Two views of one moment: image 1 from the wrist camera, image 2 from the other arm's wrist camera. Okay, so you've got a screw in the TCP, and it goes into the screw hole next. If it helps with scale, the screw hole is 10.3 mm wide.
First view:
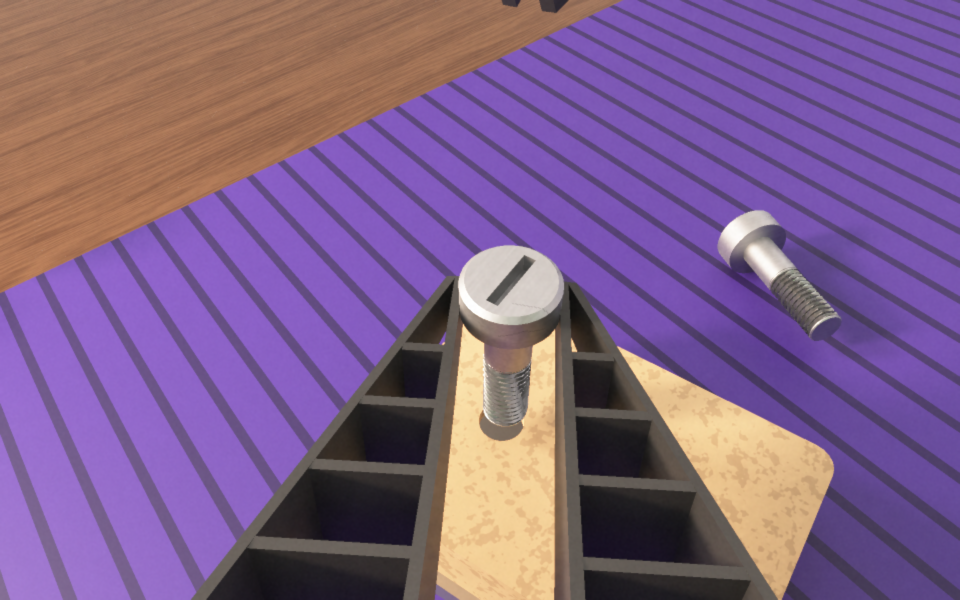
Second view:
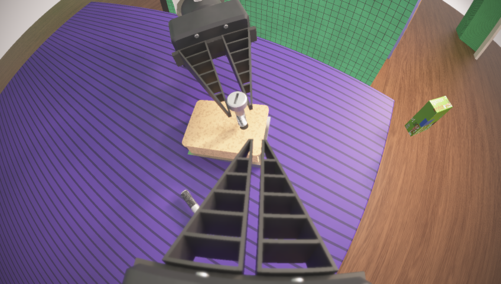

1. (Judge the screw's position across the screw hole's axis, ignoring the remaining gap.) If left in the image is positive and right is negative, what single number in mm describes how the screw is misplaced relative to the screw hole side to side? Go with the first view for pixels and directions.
-1 mm
